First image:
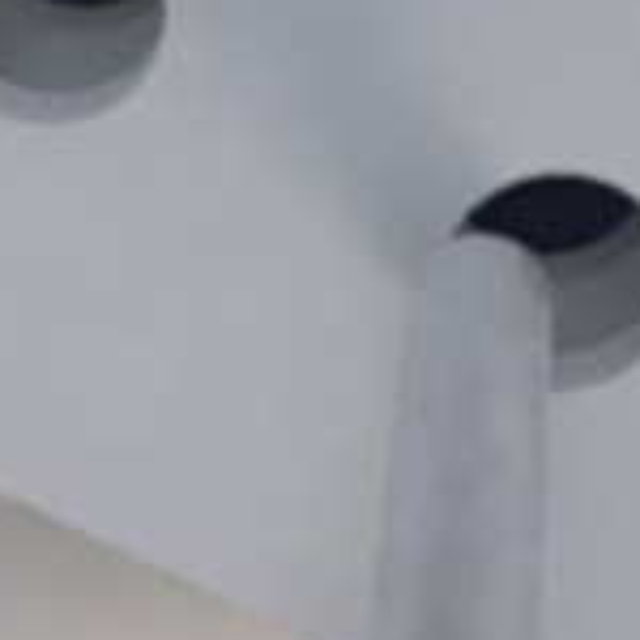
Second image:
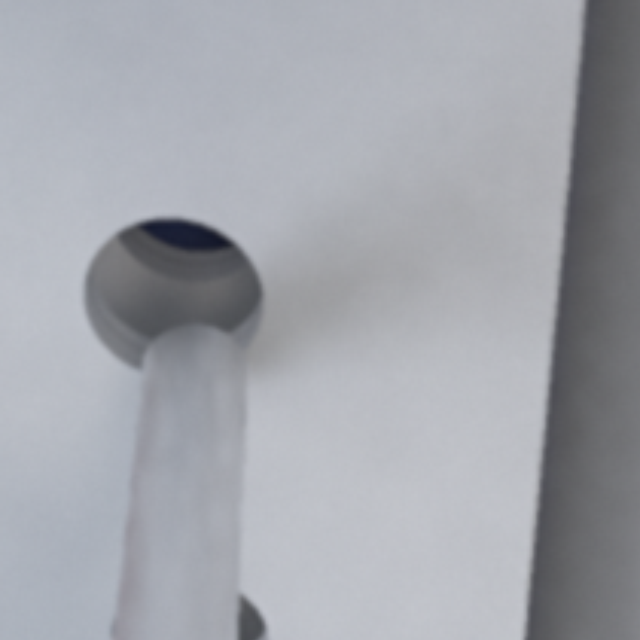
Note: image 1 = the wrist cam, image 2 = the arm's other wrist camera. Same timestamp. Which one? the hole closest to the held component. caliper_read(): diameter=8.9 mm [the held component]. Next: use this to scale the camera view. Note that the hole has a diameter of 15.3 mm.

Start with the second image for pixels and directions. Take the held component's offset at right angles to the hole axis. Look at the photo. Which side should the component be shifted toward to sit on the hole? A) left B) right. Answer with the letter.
A
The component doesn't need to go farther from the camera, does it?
No, it doesn't.
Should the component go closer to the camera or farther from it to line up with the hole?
Closer
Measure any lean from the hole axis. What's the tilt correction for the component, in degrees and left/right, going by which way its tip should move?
3.2° right
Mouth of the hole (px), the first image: (557,284)
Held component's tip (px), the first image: (480,300)
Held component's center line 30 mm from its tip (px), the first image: (460,548)
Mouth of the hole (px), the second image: (173,300)
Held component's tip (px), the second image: (195,370)
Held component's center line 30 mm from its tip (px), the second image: (178,599)
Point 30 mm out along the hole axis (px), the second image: (131,510)
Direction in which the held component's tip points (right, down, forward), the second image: [0.06, -0.70, 0.71]
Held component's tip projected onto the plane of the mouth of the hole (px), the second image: (199,348)
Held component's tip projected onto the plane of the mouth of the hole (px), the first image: (479,277)
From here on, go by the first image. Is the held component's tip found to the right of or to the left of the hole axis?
Left
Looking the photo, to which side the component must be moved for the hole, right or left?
Right
